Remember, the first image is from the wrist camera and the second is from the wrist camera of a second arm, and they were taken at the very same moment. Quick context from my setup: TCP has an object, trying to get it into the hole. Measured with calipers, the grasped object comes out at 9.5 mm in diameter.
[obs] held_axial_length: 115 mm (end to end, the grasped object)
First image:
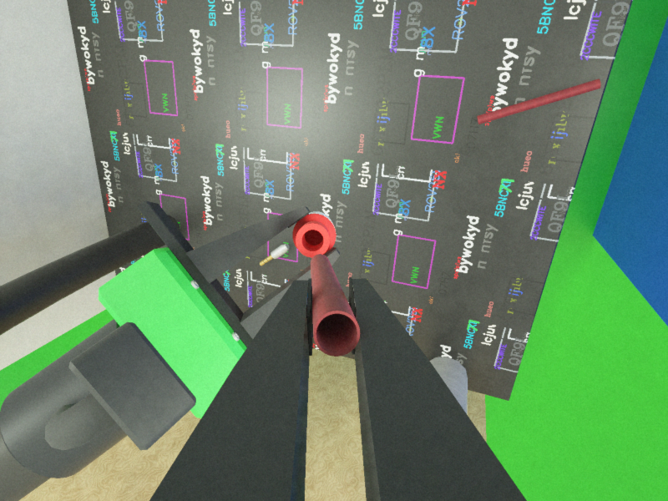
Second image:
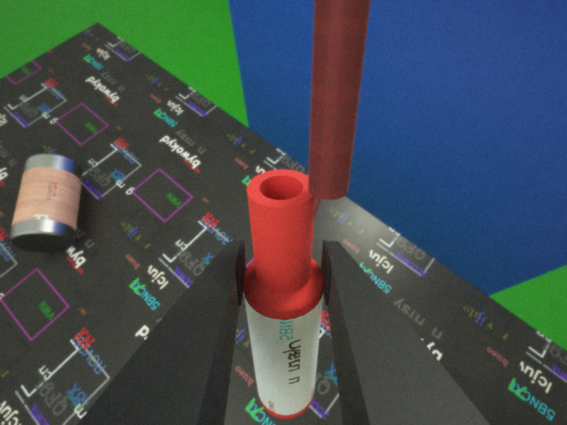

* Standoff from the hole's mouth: 2 mm
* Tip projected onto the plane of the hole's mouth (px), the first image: (320, 262)
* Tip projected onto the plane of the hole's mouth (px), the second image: (327, 194)
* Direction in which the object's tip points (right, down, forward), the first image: [-0.07, -0.09, 0.99]
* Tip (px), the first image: (319, 263)
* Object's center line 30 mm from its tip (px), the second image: (338, 49)

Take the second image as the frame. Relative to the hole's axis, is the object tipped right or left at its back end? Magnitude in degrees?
0 degrees
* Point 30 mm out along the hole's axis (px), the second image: (277, 57)
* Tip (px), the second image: (327, 188)
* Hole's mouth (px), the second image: (281, 187)

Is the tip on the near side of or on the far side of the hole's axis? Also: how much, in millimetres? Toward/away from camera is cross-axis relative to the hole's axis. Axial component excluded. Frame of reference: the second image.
Near side, 3 mm

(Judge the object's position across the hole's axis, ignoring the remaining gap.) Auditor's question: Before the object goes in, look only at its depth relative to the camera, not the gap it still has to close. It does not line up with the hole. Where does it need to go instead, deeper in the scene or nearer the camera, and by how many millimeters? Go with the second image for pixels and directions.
Deeper in the scene, 3 mm

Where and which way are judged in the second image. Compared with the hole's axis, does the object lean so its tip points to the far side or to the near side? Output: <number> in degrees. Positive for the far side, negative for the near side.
-3
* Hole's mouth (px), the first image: (312, 240)
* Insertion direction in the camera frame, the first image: [-0.03, -0.11, 0.99]
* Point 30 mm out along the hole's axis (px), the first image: (310, 247)
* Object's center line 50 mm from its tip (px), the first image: (324, 280)

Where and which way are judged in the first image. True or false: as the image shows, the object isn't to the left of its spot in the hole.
True
